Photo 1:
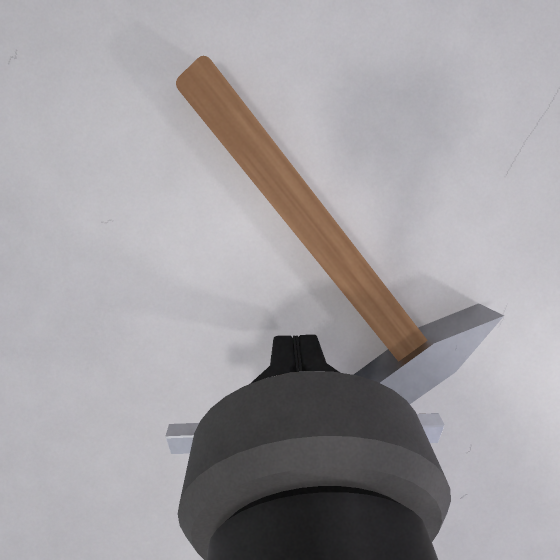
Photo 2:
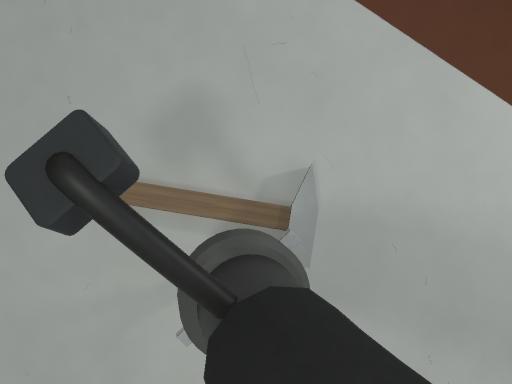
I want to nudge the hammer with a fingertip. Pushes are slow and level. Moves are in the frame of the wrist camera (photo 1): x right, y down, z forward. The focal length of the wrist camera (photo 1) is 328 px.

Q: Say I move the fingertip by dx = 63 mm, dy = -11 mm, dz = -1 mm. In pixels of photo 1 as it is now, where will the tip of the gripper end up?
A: [417, 321]

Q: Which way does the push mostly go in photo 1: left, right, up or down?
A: right

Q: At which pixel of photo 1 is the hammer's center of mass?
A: [403, 347]

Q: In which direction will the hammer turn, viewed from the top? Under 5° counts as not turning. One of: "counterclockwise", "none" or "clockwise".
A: clockwise
